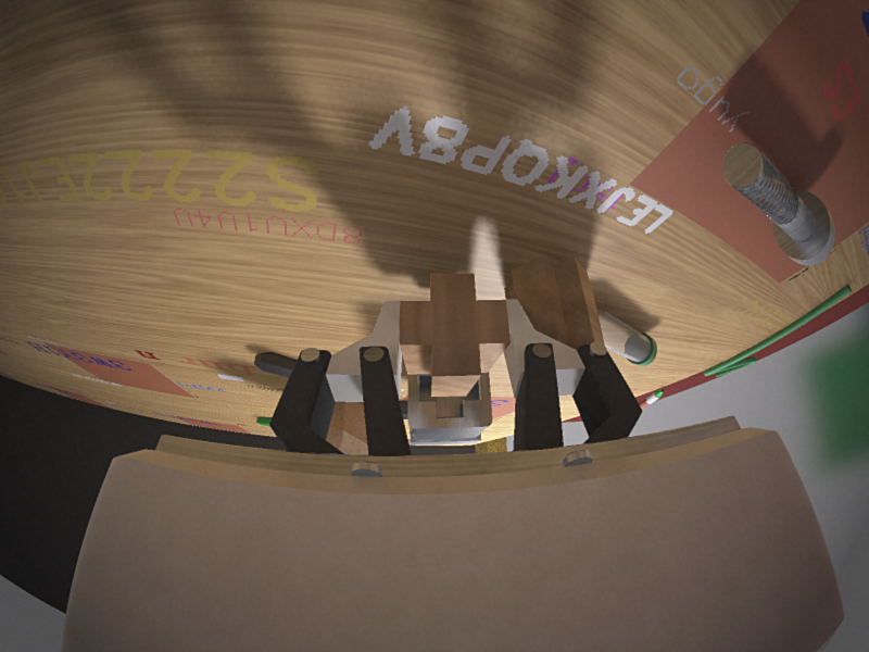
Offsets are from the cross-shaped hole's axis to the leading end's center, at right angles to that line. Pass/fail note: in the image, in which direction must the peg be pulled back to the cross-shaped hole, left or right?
Right
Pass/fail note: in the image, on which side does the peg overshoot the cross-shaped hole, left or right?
Left
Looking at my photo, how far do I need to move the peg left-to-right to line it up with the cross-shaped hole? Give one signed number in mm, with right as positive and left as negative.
+3.1 mm
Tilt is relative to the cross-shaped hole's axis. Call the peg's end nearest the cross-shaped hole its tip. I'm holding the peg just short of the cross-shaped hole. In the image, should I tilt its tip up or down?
Down
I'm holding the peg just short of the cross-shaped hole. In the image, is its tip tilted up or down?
Up
